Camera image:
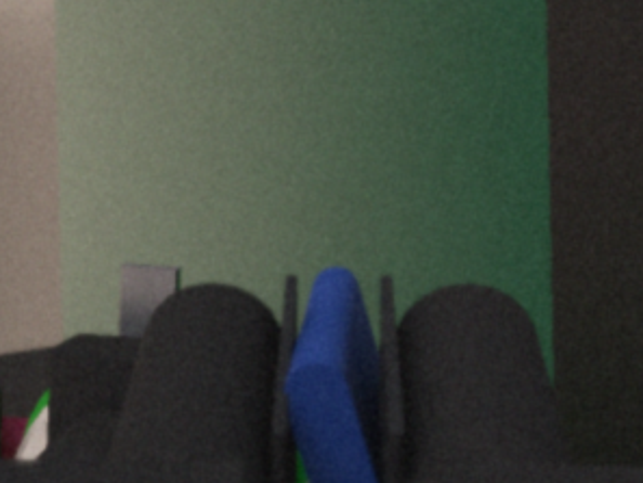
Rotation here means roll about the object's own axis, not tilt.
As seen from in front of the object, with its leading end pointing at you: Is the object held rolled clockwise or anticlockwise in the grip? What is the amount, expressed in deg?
clockwise, 16 deg

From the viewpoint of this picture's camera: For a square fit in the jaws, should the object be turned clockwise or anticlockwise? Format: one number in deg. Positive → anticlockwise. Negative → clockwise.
-16

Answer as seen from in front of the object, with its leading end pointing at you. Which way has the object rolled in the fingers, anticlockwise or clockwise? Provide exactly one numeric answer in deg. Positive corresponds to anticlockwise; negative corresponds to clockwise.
-16
